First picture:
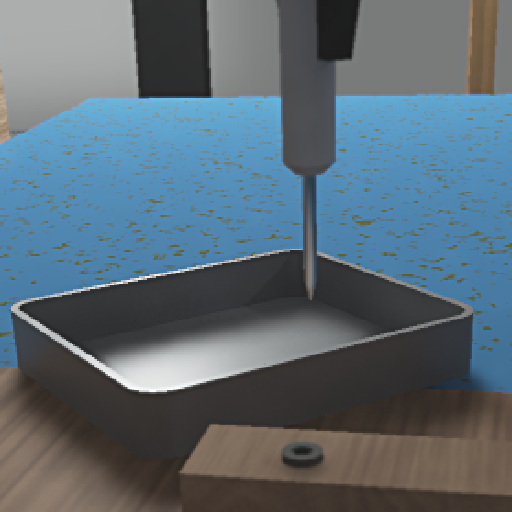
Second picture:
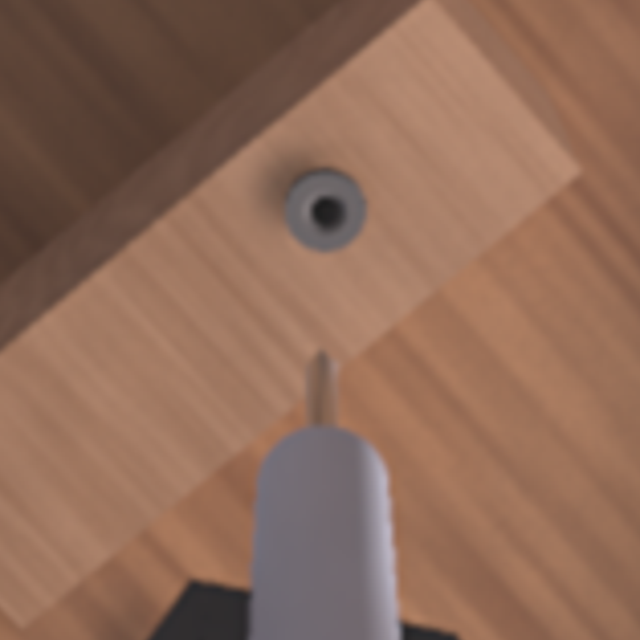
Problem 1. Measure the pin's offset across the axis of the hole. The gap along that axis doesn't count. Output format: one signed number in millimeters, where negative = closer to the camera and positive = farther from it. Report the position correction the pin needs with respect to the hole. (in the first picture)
-1.0
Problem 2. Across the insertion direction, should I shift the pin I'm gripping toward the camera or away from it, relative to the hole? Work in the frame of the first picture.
I should shift it toward the camera.
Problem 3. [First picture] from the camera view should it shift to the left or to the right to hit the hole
to the left
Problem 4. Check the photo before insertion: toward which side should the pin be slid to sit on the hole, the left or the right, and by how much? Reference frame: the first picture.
The left, 2.0 mm
